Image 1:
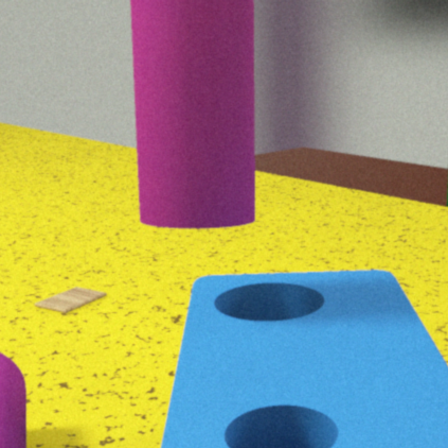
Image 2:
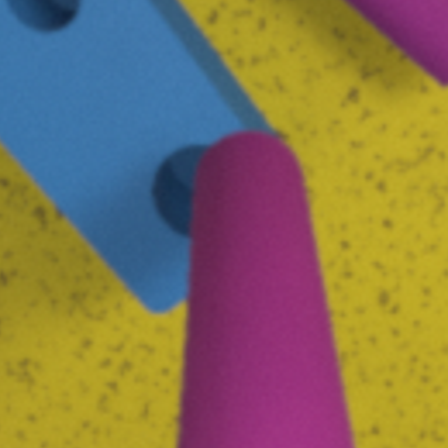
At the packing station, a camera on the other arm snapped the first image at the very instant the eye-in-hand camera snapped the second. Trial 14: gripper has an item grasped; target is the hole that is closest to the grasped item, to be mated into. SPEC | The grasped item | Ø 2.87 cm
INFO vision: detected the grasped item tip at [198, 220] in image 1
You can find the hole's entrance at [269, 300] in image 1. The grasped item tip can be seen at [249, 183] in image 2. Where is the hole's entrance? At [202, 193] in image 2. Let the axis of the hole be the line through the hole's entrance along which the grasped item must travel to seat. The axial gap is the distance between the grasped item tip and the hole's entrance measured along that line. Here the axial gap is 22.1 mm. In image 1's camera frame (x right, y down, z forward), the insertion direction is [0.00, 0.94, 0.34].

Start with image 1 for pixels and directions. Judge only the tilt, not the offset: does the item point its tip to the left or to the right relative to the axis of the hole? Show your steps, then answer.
Tip at [198, 220]
30 mm back along its center line: [195, 96]
If it were straight, that would be at [191, 97]
The difference has a component of 3.6 px to the right
At about 4.2 px/mm, that's 3.6 / 4.2 = 0.9 mm
Its tail end leans asin(0.9 / 30) = 2° that way, so its tip points to the left
Final answer: Left
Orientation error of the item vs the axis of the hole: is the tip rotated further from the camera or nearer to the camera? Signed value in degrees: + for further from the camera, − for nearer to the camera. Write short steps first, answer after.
If it were straight, the item would be seen about 76° from end-on
It's seen about 82° from end-on
Its tail end leans 82 - 76 = 6° further from the camera, so its tip points nearer to the camera
Final answer: -6
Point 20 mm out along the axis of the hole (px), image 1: [267, 226]
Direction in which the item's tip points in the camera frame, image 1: [-0.01, 0.97, 0.23]
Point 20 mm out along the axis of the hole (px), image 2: [197, 216]
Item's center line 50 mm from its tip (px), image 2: [255, 273]
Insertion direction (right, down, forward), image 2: [0.00, -0.46, 0.89]
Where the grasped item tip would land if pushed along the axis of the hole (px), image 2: [251, 160]
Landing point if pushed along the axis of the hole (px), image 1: [203, 302]
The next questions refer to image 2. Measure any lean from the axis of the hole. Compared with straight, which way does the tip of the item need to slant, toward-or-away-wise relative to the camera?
Away from the camera
